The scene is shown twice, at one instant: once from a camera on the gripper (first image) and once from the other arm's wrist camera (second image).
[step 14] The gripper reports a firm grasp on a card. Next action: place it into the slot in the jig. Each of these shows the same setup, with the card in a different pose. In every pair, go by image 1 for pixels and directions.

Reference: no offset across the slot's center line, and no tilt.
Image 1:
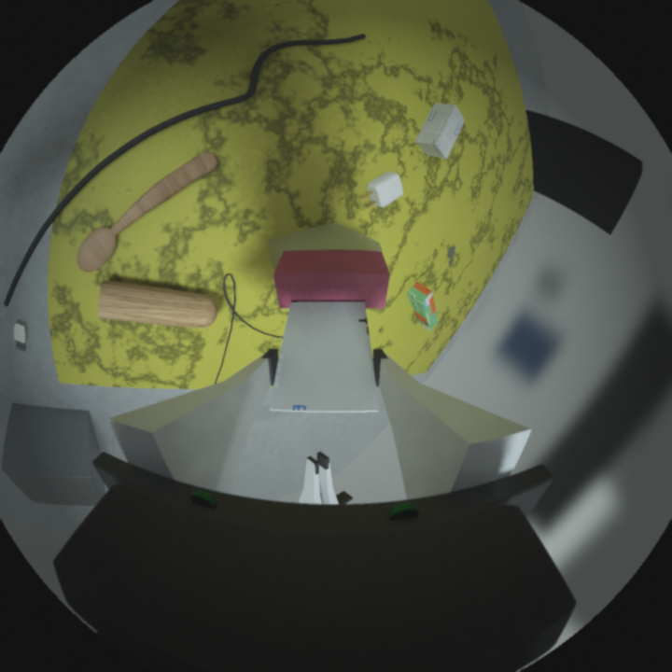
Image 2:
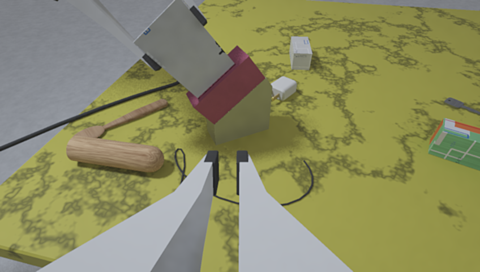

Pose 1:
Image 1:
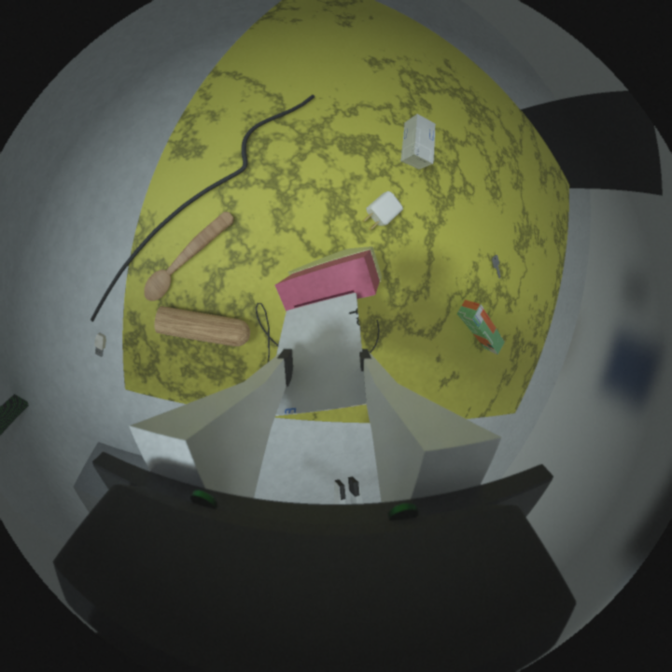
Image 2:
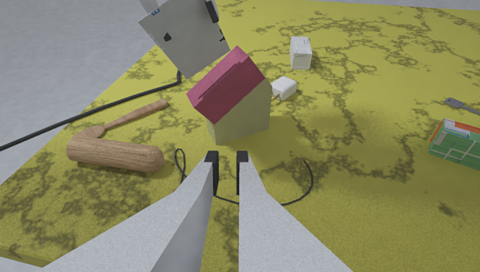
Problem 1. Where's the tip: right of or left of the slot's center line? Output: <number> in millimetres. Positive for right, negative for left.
4
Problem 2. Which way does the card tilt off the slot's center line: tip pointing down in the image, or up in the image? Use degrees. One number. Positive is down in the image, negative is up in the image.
-16
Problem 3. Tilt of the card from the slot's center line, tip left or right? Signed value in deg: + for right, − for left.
-14
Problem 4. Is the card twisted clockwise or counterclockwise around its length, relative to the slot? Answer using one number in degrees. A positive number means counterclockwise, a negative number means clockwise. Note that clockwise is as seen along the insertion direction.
-4

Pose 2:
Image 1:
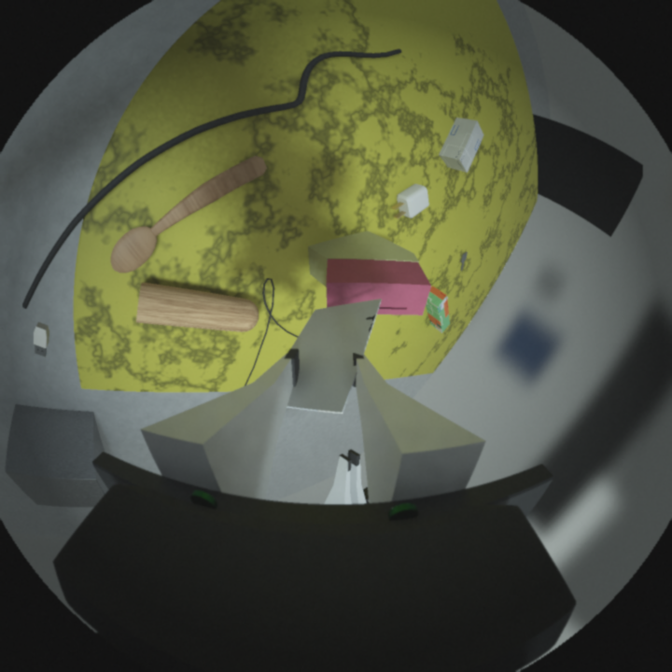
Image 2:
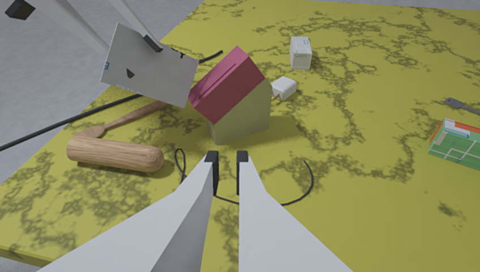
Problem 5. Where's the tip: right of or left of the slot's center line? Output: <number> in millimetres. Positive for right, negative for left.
-20
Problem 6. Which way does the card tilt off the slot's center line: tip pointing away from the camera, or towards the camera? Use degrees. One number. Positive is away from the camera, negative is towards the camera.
3
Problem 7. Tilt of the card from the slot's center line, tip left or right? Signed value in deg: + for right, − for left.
19
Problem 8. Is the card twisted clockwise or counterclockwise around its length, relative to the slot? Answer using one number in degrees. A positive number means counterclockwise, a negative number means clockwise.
25

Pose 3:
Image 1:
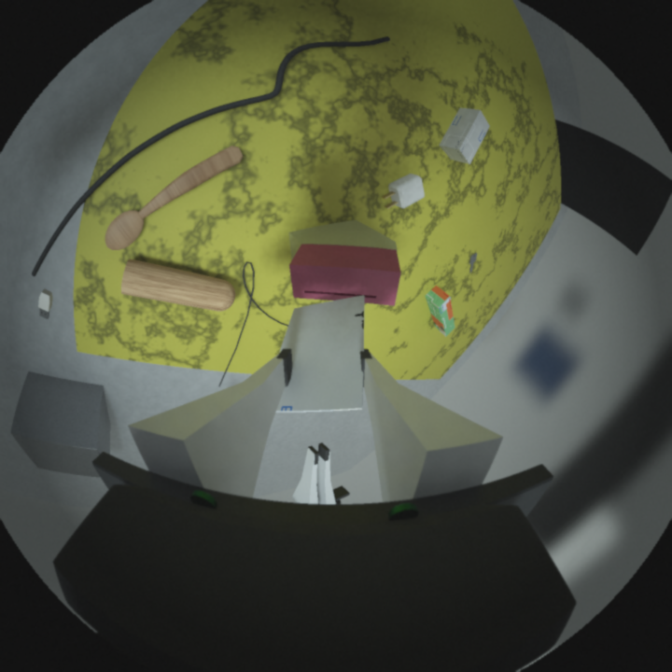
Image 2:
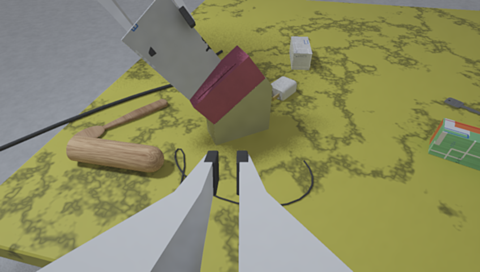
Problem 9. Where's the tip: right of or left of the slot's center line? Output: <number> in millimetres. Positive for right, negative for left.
-7
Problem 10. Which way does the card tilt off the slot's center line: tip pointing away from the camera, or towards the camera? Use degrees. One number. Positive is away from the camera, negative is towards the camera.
0
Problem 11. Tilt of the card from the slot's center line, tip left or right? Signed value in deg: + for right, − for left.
-2
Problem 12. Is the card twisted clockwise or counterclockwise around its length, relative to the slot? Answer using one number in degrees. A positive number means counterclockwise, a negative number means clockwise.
17

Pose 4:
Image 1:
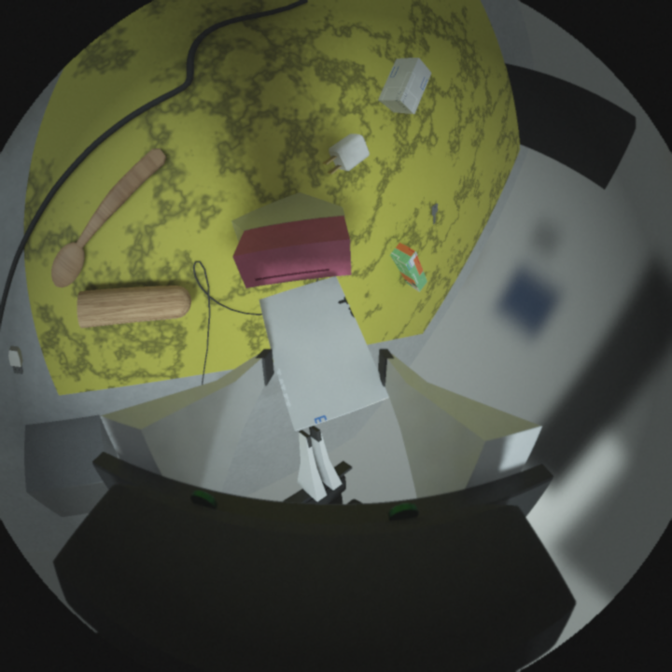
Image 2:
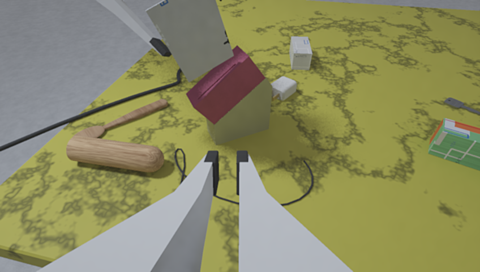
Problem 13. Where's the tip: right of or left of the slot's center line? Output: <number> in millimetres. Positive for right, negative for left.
5
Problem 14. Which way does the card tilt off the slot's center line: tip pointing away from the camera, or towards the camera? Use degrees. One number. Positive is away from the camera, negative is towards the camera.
-10
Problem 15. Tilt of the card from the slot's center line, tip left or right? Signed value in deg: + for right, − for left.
-17
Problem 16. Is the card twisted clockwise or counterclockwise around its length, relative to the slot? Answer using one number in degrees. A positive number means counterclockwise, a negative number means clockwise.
-1
